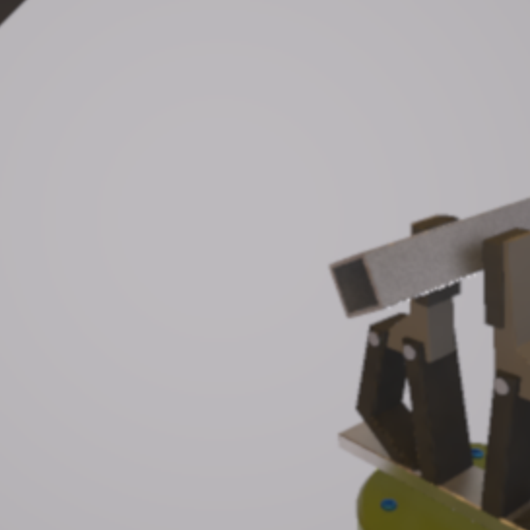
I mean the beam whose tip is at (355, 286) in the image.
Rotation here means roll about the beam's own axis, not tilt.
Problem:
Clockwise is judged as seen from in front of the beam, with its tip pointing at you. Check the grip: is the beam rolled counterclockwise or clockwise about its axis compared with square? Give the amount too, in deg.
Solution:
counterclockwise, 25°
